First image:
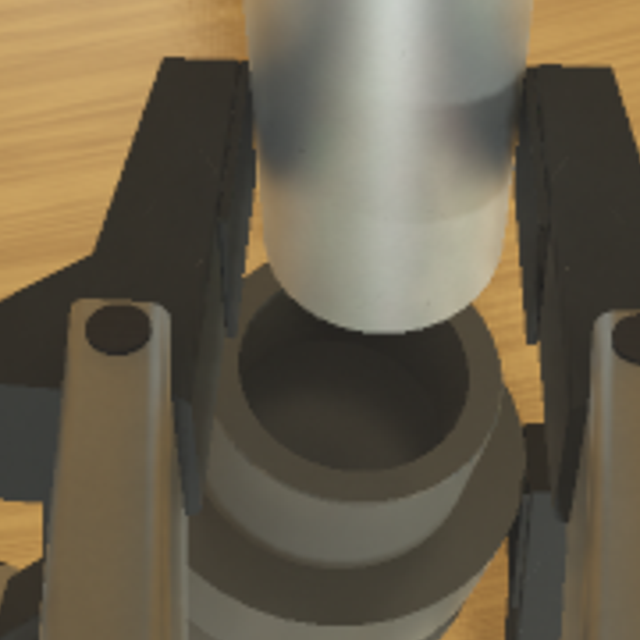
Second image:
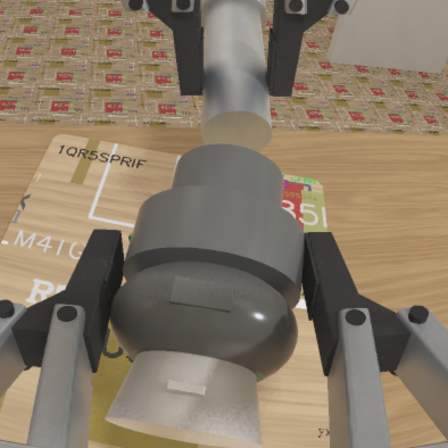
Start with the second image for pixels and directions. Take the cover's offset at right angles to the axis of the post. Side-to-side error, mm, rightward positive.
-3 mm
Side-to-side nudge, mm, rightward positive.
3 mm
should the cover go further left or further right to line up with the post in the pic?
further right
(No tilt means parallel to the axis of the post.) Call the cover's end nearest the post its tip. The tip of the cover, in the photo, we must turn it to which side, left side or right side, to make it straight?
left
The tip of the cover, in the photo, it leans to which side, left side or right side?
right
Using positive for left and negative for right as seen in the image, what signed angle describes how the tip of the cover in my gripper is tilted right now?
-8.4°
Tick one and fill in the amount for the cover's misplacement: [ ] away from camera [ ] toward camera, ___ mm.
Toward camera, 5 mm
